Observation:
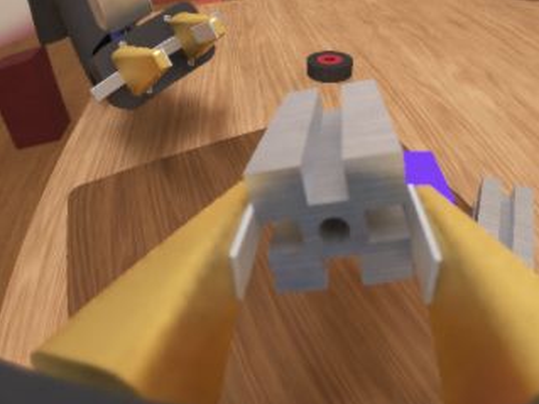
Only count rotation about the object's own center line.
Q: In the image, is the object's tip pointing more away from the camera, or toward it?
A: away
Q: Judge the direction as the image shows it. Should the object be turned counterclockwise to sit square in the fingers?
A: no
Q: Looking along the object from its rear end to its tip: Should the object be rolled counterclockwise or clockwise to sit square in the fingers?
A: clockwise
